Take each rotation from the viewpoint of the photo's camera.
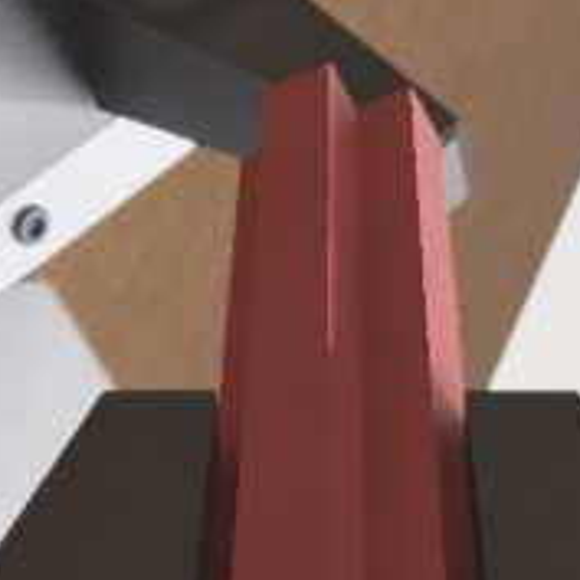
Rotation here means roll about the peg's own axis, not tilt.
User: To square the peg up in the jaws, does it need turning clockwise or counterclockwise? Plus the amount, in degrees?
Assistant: 26° clockwise
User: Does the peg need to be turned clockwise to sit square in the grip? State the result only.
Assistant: yes
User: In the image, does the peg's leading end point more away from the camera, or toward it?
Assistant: away
